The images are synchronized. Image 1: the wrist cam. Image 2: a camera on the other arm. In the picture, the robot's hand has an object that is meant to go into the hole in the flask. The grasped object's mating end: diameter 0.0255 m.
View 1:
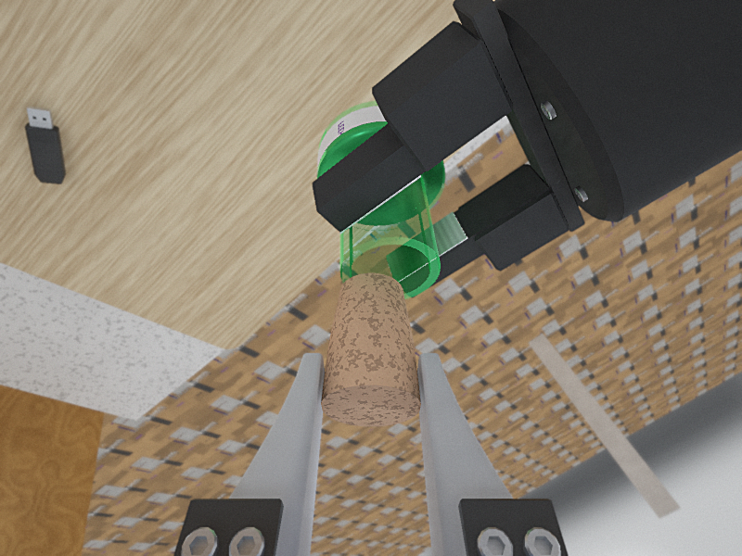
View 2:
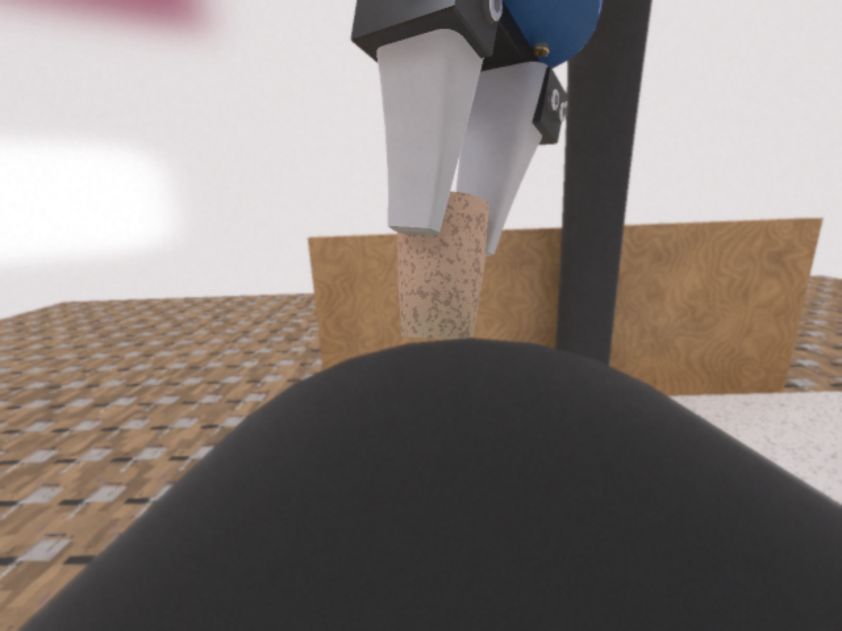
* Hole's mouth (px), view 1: (390, 272)
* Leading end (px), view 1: (371, 293)
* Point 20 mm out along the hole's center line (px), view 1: (395, 324)
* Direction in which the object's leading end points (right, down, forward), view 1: [0.01, -0.76, 0.65]
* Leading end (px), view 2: (437, 338)
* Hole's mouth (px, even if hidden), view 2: (444, 352)
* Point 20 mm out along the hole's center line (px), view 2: (444, 278)
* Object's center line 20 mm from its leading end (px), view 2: (440, 270)
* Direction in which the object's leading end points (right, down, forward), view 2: [-0.05, 1.00, -0.04]
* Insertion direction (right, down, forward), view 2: [0.00, 1.00, -0.01]
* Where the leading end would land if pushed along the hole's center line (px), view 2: (437, 349)
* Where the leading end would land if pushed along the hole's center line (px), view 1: (371, 285)
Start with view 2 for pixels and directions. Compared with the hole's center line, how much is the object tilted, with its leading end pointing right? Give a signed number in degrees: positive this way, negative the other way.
-3
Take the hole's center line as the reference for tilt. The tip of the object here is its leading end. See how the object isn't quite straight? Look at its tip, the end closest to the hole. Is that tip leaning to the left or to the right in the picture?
Left
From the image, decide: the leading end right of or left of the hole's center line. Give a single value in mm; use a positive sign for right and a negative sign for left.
-2
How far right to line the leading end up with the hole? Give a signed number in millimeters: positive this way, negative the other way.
+2
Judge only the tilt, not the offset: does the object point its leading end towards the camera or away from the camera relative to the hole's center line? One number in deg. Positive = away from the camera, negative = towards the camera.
-2
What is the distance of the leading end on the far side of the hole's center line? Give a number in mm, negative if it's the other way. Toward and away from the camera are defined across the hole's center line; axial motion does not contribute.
+9
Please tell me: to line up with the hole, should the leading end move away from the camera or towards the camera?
Towards
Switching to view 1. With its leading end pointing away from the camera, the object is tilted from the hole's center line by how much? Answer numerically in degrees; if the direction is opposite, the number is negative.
+1
